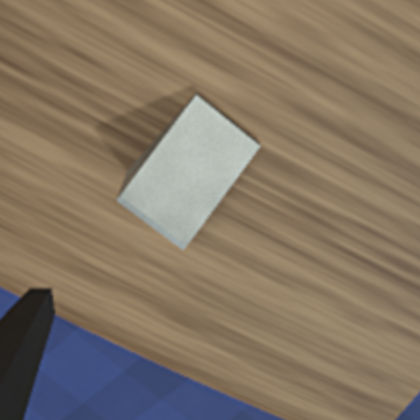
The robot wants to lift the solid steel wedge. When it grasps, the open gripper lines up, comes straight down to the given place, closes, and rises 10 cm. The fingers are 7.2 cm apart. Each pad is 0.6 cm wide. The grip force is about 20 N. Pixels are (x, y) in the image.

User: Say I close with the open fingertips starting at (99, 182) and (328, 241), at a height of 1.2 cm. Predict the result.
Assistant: It's held firmly, and lifts cleanly.
